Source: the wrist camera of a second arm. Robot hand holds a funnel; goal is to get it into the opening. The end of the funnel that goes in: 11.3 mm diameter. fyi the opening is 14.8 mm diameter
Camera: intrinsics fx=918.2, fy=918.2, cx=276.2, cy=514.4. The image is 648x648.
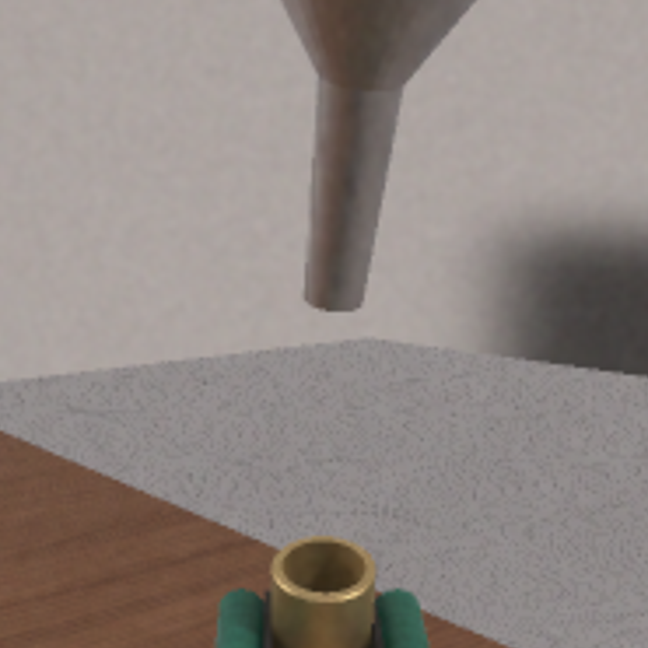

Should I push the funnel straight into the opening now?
No. Tilt the funnel's tail end 5° to the left, pivoting on its tip. Move the funnel 4.8 mm toward the viewer. Then push it straight in.
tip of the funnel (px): (333, 299)
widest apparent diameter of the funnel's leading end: 60 px
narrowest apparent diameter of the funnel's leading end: 24 px
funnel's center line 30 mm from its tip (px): (360, 85)
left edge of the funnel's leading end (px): (303, 296)
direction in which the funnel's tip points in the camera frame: [-0.08, 0.80, 0.60]
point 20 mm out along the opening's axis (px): (327, 470)
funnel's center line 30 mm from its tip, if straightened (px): (341, 82)
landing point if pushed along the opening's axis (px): (323, 549)
